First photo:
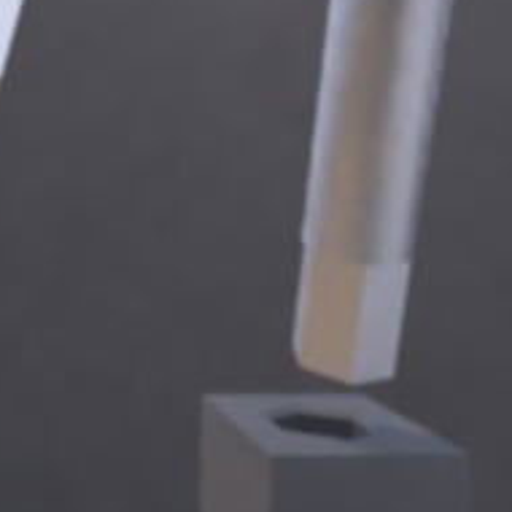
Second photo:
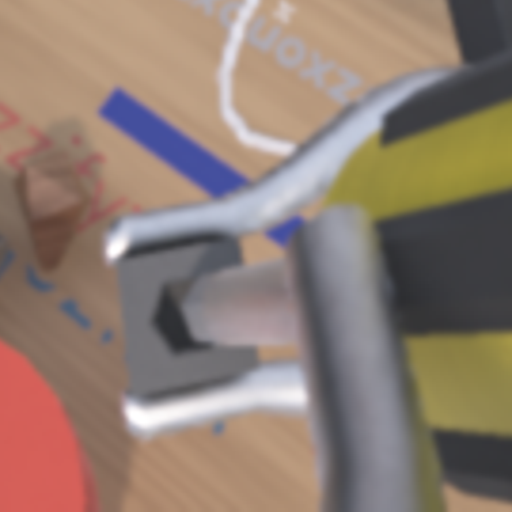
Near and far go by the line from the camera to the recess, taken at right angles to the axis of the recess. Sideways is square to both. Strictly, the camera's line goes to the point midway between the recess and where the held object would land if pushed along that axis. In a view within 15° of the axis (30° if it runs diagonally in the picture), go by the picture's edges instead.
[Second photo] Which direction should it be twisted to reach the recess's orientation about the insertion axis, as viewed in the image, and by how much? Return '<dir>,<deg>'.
counterclockwise,15
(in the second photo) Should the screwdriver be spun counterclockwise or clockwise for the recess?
Counterclockwise
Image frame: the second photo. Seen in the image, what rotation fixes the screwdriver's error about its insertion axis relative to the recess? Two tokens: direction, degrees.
anticlockwise 15
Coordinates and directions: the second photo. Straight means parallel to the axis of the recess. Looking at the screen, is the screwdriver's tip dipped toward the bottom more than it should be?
Yes
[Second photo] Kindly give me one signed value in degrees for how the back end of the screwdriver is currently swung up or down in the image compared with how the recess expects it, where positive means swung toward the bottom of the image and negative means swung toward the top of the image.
-2°
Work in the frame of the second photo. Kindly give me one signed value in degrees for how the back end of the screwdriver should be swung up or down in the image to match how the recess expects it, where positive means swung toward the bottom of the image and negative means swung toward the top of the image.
+2°
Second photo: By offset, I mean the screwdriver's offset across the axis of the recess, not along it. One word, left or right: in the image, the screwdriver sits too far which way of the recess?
right
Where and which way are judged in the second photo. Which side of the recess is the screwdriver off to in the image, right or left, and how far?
Right, 2.9 mm
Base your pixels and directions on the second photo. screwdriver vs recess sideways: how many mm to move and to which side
2.9 mm, left
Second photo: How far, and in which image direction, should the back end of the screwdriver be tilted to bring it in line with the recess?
15° to the left
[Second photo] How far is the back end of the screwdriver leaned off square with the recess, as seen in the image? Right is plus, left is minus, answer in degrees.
15°
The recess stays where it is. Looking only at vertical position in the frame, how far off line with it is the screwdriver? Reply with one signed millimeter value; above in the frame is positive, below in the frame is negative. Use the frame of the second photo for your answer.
+0.6 mm
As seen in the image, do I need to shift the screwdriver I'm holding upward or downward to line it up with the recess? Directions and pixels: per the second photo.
downward
